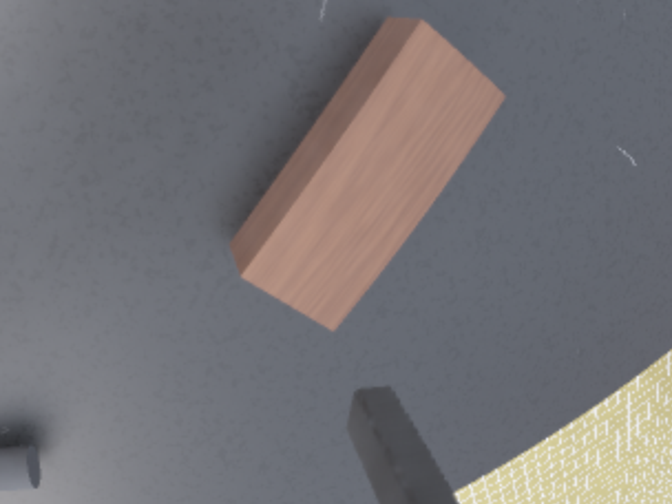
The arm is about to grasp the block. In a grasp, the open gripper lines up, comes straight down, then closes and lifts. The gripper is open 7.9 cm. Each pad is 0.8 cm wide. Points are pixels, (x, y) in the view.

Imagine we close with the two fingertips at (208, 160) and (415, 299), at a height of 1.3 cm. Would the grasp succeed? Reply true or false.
true
